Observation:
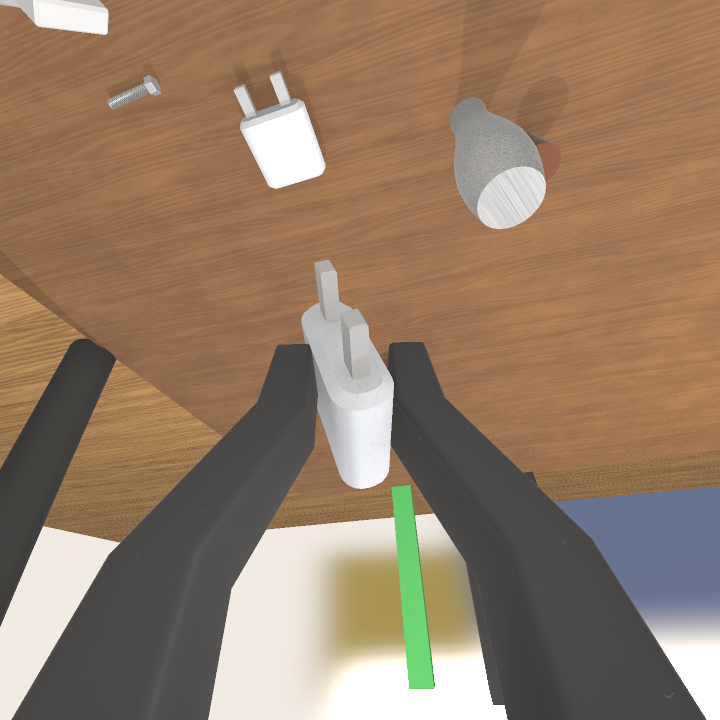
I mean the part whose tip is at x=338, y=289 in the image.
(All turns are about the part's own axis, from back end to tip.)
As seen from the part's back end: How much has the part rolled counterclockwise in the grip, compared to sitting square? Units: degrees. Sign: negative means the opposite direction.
-18
